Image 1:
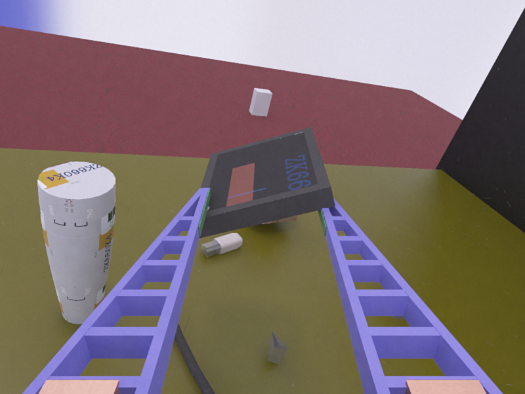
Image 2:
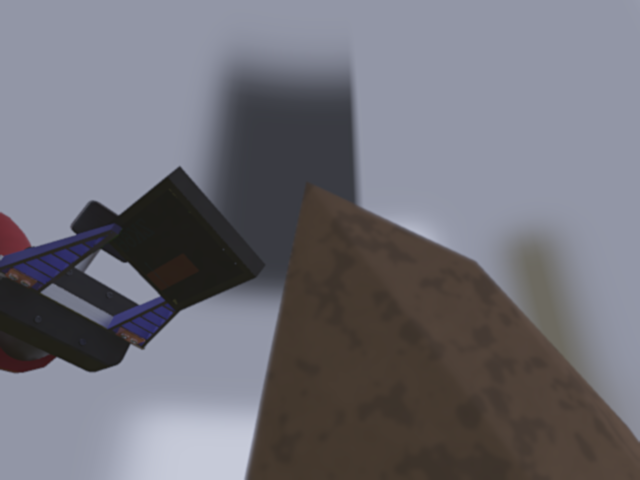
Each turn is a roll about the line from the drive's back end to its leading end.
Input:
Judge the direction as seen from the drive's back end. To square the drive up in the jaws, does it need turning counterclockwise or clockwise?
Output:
clockwise
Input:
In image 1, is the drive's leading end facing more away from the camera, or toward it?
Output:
away
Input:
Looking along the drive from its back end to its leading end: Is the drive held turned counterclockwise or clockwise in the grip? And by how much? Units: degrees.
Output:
16 deg counterclockwise
